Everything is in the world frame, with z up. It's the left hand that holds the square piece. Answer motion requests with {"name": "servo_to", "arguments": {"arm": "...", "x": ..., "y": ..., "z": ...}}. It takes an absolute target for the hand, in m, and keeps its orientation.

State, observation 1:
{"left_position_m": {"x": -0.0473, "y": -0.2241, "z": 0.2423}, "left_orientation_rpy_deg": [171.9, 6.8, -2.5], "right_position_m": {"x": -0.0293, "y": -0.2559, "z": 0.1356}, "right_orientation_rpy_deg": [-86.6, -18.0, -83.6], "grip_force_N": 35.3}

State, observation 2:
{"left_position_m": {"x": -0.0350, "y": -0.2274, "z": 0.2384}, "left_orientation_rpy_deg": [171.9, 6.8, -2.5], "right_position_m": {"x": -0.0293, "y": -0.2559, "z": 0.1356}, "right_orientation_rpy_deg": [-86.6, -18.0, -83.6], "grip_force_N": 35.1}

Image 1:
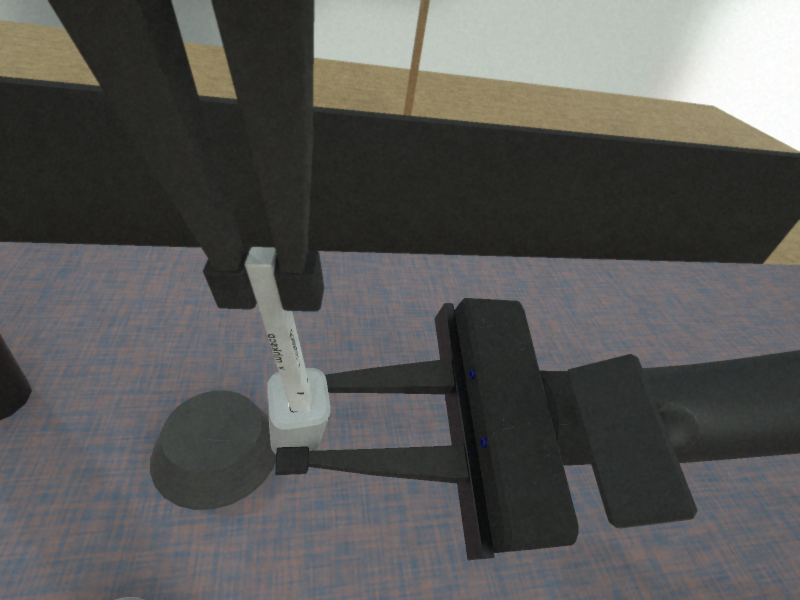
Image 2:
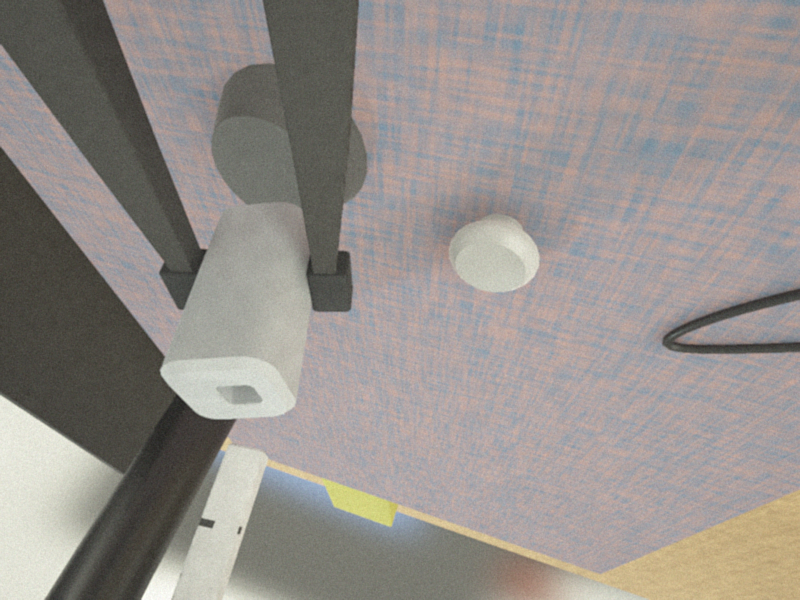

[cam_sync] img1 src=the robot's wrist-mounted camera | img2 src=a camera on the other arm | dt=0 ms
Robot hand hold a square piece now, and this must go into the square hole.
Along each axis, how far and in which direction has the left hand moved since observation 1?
{"x": 0.0123, "y": -0.0033, "z": -0.0039}

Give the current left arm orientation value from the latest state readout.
[171.9, 6.8, -2.5]
